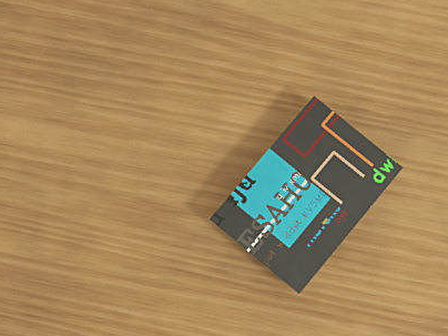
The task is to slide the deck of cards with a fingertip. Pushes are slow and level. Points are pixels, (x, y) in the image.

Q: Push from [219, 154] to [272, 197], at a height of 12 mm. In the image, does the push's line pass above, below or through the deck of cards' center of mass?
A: Below it

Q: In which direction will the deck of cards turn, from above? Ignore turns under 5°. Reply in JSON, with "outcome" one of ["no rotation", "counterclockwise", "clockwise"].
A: {"outcome": "counterclockwise"}
